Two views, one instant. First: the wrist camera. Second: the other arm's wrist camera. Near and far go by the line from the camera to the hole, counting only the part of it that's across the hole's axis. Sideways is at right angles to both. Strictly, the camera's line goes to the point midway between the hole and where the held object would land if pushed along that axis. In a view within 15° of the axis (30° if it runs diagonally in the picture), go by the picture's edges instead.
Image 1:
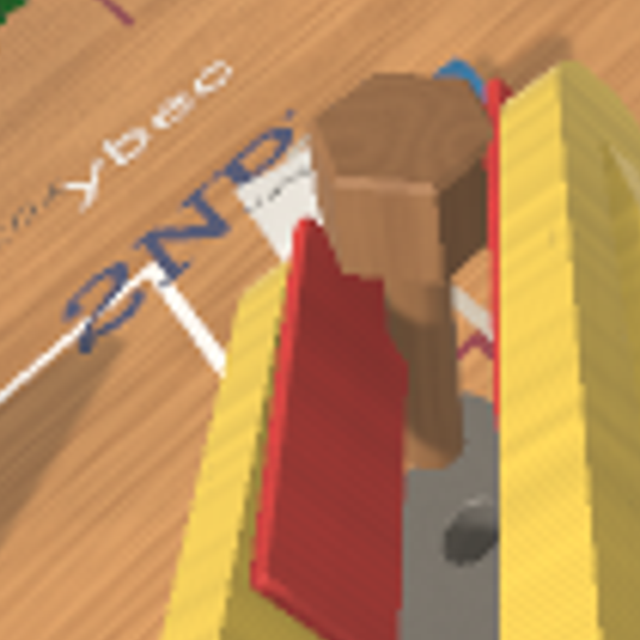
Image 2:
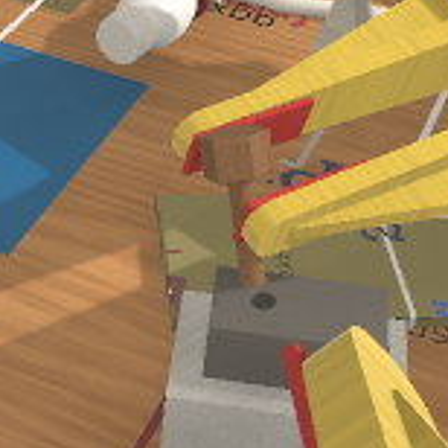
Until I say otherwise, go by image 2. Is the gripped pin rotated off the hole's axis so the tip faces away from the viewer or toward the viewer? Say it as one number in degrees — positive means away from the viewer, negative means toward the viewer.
-21

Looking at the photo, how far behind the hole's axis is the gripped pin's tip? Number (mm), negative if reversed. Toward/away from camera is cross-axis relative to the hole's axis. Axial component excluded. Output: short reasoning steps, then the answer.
Image 2: tip at [253, 282], hole at [262, 300]
Image 1: tip at [432, 442], hole at [472, 530]
Let g be the gap along the axis, d the offset away from image 2's camera, and s the offset to the right in image 2
s ≈ -2.3 mm
In image 2 it looks 3.0 mm out along the axis: 0.73 g + 0.68 d = 3.0
In image 1 it looks 6.3 mm out along the axis: 0.73 g - 0.65 d - 0.19 s = 6.3
Solving: g = 6.1 mm, d = -2.2 mm
Answer: -2.2

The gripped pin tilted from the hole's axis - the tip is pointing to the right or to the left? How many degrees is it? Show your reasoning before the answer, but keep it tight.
Tip at [253, 282]
20 mm back along its center line: [240, 182]
If it were straight, that would be at [266, 201]
The difference has a component of 29.2 px to the left
At about 5.49 px/mm, that's 29.2 / 5.49 = 5.3 mm
Its rear end leans asin(5.3 / 20) = 15° that way, so its tip points to the right
Answer: right, 15°
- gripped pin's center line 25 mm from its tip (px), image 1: [408, 180]
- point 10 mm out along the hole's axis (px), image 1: [404, 442]
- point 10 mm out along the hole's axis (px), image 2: [268, 261]
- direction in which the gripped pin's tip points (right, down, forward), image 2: [0.16, 0.95, 0.27]
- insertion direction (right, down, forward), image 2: [-0.04, 0.77, 0.63]
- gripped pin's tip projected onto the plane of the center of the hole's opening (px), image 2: [249, 305]
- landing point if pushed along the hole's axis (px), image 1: [472, 495]

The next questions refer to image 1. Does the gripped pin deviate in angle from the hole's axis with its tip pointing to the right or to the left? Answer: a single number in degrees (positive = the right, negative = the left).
-21

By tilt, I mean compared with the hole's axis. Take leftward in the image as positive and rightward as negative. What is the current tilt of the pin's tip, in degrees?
21°

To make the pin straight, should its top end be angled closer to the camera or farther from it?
It should be angled farther from the camera.

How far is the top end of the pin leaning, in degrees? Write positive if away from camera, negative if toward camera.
-16°
